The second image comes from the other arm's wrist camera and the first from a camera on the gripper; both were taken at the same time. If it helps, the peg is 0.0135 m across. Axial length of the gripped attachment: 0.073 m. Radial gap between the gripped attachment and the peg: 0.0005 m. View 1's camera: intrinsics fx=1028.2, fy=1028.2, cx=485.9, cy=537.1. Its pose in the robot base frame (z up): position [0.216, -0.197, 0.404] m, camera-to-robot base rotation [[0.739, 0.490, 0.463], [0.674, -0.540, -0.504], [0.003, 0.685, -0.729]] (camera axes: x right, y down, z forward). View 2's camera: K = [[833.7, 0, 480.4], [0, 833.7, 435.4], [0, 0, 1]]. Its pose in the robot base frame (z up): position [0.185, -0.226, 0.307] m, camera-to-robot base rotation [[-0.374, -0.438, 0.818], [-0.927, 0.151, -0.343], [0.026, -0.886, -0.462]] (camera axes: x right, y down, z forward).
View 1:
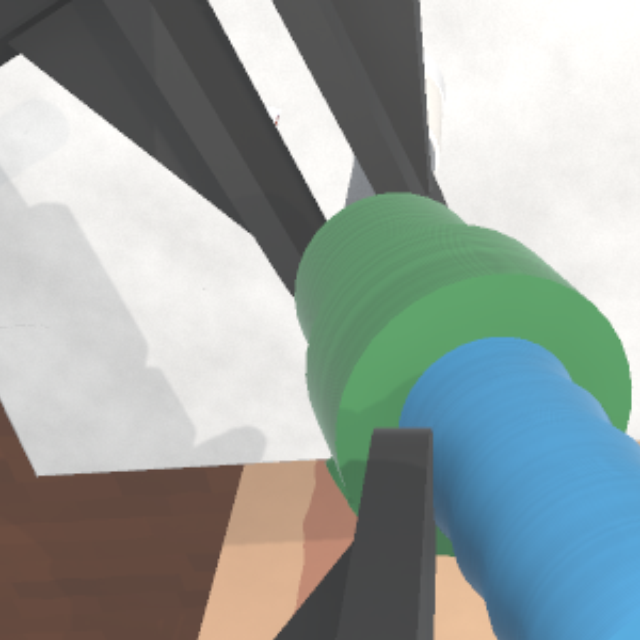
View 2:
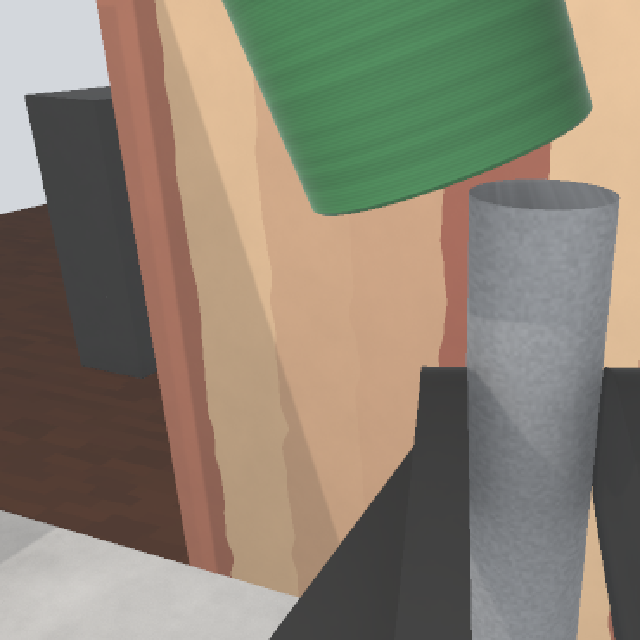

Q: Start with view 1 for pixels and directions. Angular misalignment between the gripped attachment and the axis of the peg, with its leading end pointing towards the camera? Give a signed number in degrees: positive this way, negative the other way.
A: -12

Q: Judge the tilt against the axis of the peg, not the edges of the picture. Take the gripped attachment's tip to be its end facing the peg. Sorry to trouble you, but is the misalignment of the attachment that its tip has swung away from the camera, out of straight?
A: Yes

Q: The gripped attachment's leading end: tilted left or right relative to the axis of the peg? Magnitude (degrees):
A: 16° left

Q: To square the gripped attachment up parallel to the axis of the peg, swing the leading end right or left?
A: Right

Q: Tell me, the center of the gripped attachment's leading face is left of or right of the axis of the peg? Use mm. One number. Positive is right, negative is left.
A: +2.0

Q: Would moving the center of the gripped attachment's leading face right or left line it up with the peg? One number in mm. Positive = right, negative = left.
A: -2.0

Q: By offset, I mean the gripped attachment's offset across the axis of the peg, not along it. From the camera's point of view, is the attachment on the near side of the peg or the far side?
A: The near side.

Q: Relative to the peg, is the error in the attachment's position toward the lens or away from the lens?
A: Toward the lens
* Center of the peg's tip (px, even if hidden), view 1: (369, 350)
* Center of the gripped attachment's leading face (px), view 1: (393, 292)
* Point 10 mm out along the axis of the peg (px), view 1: (363, 396)
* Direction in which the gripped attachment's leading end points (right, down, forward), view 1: [-0.32, -0.53, 0.79]
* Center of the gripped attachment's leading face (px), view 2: (450, 158)
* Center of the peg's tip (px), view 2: (544, 193)
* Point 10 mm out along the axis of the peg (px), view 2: (550, 72)
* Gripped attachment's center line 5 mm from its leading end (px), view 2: (428, 94)
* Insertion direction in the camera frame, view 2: [-0.02, 0.89, 0.46]
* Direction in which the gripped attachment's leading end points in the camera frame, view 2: [0.33, 0.84, 0.44]
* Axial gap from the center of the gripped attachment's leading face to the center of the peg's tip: 4.1 mm
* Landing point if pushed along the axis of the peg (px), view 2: (450, 210)
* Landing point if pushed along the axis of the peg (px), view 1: (395, 275)
